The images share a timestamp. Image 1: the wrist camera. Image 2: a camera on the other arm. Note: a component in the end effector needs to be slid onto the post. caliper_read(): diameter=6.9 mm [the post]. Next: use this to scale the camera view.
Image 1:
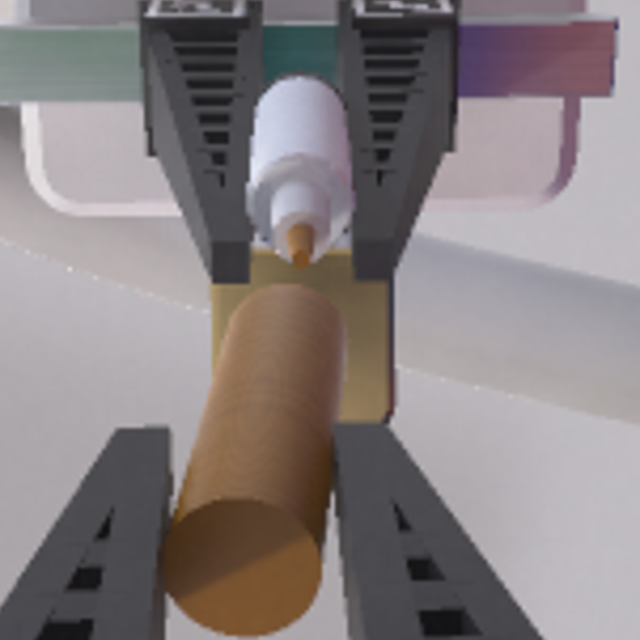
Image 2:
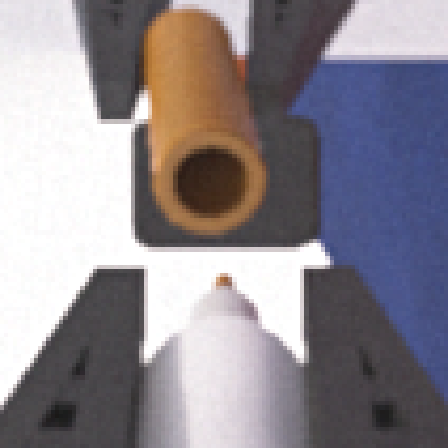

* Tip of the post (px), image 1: (301, 259)
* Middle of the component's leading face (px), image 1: (287, 339)
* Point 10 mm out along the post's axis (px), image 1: (301, 293)
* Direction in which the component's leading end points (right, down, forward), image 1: [0.08, -0.44, 0.90]
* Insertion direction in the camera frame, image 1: [0.00, -0.44, 0.90]
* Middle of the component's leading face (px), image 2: (210, 182)
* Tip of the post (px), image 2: (224, 282)
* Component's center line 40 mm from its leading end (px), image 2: (189, 55)
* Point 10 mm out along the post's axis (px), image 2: (224, 233)
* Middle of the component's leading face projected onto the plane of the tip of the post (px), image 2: (208, 294)
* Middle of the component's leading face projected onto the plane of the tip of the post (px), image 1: (288, 249)

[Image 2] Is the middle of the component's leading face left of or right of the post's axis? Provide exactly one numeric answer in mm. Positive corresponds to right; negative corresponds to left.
-1.3

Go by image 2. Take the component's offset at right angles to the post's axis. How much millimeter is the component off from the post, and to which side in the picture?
1.3 mm to the left

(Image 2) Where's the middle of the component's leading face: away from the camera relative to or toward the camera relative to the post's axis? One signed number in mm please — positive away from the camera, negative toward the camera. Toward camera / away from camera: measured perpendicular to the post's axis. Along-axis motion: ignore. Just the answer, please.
+1.2

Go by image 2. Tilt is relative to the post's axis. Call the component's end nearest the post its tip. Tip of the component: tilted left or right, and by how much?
Right by 4°

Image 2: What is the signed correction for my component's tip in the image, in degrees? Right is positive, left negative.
-4°
